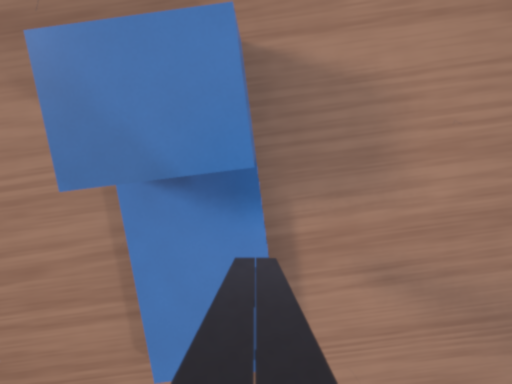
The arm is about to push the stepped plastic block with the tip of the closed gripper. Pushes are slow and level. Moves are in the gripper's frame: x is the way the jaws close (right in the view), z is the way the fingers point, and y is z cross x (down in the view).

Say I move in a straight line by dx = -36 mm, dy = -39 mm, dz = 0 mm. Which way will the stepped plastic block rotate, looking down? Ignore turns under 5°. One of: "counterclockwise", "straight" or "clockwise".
straight

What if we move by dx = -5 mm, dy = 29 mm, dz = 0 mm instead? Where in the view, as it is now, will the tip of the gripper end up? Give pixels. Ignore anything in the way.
(239, 354)

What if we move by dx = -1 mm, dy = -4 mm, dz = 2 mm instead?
(253, 253)

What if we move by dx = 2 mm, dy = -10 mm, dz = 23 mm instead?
(260, 217)

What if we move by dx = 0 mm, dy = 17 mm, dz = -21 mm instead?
(254, 355)
